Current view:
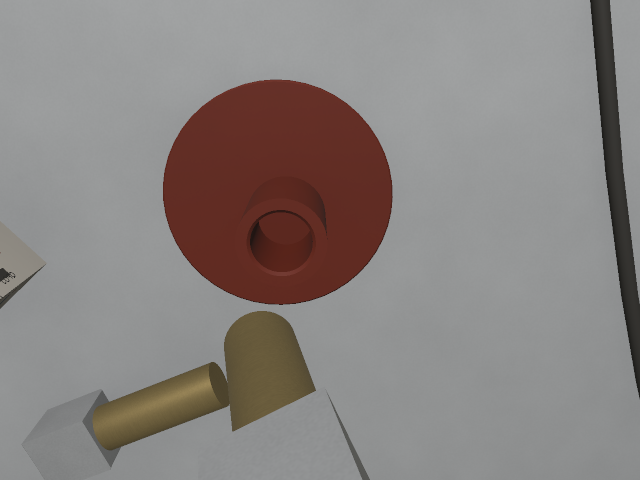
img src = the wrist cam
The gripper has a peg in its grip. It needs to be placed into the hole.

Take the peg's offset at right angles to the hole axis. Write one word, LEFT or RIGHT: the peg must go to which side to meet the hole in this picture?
RIGHT
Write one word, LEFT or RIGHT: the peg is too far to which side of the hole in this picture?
LEFT
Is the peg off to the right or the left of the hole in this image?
The left
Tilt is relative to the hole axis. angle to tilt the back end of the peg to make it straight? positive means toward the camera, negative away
-3°
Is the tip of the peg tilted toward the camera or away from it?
away
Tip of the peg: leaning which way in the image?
Left
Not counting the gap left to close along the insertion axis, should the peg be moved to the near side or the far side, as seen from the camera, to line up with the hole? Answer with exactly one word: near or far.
near
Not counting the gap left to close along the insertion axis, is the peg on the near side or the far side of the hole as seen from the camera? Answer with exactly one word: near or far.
far
